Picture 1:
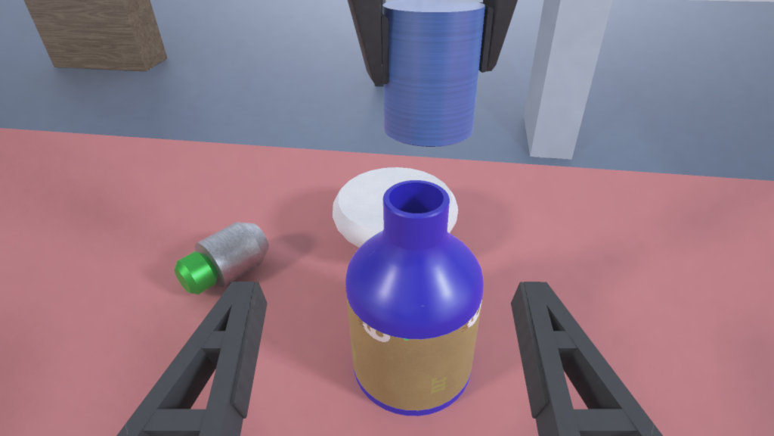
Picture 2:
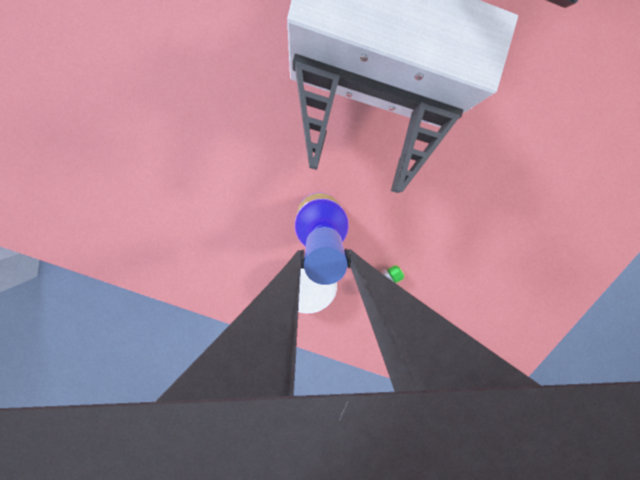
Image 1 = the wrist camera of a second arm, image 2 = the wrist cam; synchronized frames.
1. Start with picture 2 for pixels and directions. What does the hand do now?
Swing the held cap's rear end 3° to the right and 5° nearer to the camera, pivoting on its leading end. Move the held cap 0.9 mm to the right and 3.8 mm further from the camera. Then guide it straight on.
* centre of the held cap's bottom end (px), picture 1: (428, 129)
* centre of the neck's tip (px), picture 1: (416, 197)
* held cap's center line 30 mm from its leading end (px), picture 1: (433, 7)
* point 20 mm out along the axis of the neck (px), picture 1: (417, 137)
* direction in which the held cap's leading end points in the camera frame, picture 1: [0.00, 0.85, 0.53]
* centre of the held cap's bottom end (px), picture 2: (324, 243)
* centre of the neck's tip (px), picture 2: (324, 238)
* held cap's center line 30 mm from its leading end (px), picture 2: (325, 266)
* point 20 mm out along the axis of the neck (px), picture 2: (326, 246)
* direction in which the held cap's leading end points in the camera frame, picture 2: [-0.01, -0.39, 0.92]
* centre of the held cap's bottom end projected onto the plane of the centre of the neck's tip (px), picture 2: (322, 233)
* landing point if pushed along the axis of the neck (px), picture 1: (425, 202)
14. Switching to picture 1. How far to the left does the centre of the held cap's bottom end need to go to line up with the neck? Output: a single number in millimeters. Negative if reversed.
2.7
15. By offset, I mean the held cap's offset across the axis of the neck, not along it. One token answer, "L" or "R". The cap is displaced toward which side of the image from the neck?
R
